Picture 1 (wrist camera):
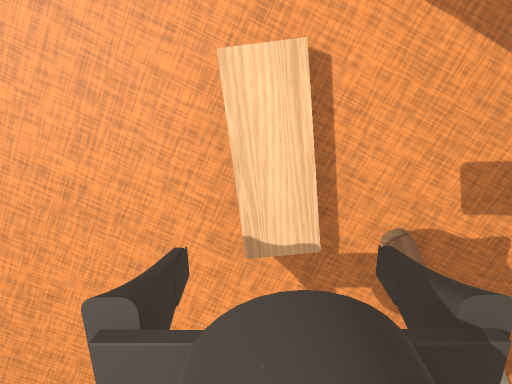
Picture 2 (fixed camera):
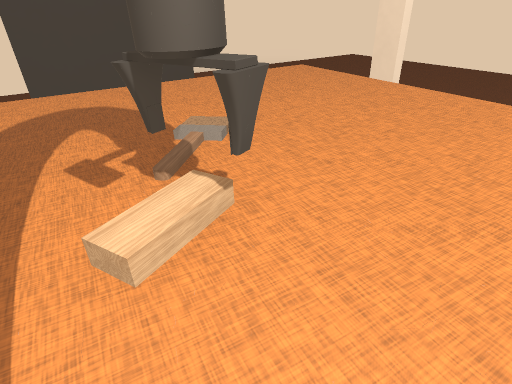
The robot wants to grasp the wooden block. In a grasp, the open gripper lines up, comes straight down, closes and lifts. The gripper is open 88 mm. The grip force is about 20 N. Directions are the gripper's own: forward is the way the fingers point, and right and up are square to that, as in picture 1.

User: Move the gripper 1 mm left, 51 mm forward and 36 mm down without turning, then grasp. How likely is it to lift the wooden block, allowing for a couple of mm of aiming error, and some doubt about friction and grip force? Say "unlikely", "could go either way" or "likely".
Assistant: unlikely

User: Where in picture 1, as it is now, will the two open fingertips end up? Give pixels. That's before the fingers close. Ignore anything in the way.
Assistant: (207, 271) and (343, 270)

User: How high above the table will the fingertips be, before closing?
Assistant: 13 mm

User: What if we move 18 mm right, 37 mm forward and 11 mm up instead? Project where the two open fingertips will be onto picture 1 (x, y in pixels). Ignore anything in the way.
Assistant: (232, 210) and (388, 209)

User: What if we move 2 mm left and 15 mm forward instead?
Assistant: (190, 246) and (362, 245)

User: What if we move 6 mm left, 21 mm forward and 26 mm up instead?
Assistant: (181, 194) and (356, 193)
